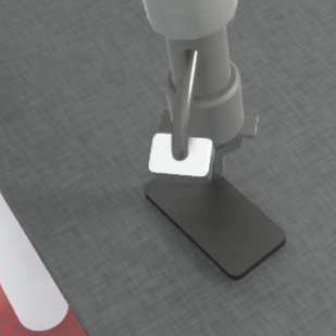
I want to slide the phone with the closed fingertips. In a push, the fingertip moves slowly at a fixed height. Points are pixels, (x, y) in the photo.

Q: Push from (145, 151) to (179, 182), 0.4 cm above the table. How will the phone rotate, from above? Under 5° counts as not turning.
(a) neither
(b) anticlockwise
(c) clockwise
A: a
